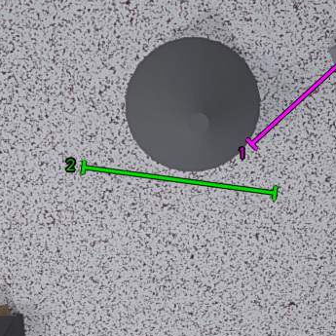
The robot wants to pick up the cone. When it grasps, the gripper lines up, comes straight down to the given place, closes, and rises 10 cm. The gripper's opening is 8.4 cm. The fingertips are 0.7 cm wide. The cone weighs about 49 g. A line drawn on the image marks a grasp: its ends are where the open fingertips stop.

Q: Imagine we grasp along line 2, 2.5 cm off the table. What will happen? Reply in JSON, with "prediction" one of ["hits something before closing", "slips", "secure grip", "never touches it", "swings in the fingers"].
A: {"prediction": "never touches it"}
